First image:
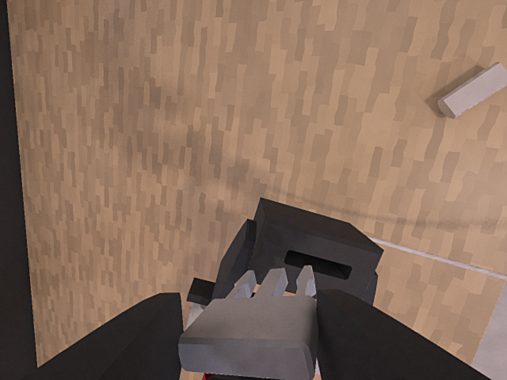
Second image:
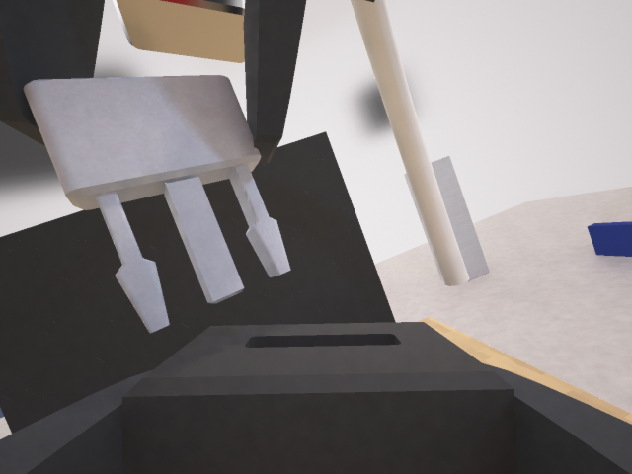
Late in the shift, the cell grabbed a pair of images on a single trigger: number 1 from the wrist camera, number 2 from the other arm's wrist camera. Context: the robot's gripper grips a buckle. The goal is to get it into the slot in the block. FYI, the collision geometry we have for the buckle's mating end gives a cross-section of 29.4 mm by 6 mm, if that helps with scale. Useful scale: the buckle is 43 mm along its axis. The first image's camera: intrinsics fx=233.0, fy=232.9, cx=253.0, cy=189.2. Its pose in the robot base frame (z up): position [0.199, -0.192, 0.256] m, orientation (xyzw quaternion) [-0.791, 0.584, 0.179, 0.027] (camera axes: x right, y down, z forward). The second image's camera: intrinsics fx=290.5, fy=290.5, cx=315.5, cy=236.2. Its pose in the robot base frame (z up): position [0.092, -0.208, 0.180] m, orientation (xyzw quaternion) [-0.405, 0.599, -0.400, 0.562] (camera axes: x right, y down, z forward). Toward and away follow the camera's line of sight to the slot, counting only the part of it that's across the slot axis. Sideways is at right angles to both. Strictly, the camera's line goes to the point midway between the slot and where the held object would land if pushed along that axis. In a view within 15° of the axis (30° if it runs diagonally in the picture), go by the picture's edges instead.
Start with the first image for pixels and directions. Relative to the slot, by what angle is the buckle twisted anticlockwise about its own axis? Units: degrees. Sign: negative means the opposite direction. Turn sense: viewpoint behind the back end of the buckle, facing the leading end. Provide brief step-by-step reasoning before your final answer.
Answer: Across its leading end, its midline runs from (248, 277) to (313, 272)
Matched to the slot, that would run from (249, 261) to (311, 290)
So it's rolled about 31° anticlockwise
Answer: 31

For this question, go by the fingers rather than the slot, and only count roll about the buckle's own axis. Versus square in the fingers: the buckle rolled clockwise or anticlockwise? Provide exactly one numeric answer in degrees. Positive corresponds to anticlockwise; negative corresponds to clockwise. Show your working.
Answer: Across its leading end, its midline runs from (248, 277) to (313, 272)
Square in the fingers, that would run from (248, 270) to (313, 280)
So it's rolled about 13° anticlockwise
Answer: 13

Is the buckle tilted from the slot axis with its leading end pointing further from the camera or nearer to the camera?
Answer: Further

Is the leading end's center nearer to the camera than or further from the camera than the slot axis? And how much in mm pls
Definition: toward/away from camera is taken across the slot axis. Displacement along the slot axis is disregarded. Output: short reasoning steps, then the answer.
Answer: The first image: leading end at (279, 275), slot at (318, 265)
The second image: leading end at (226, 297), slot at (322, 340)
Let g be the gap along the axis, d the offset away from the first image's camera, and s the offset to the right in the first image
s ≈ -16.6 mm
In the first image it looks -3.4 mm out along the axis: 0.55 g + 0.83 d + 0.11 s = -3.4
In the second image it looks 7.7 mm out along the axis: 0.95 g - 0.23 d + 0.2 s = 7.7
Solving: g = 9.6 mm, d = -8.3 mm
Answer: Nearer, 8.3 mm

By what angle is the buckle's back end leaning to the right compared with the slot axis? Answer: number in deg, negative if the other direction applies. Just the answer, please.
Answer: -17

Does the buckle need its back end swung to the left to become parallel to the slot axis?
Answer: No

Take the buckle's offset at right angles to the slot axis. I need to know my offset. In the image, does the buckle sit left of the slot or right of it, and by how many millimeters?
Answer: Left of it, 16.6 mm

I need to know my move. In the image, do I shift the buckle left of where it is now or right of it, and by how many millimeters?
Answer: Right of it, 16.6 mm

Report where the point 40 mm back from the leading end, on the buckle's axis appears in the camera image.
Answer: (241, 351)

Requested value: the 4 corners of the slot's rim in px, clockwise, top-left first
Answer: (288, 249), (353, 266), (347, 280), (283, 263)

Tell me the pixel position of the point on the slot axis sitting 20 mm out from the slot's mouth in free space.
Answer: (335, 294)

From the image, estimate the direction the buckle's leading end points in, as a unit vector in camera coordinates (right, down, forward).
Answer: [0.33, -0.10, 0.94]

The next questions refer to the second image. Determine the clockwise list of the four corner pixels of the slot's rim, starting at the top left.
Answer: (251, 336), (393, 333), (403, 344), (243, 347)

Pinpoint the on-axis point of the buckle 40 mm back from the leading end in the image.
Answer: (147, 102)

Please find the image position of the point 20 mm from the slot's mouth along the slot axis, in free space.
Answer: (320, 241)

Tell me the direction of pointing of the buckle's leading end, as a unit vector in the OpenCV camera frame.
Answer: [0.38, 0.93, -0.01]

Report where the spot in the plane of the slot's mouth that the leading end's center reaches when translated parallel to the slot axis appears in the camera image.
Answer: (227, 349)

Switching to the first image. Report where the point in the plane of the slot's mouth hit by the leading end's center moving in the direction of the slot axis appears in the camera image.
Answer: (276, 263)
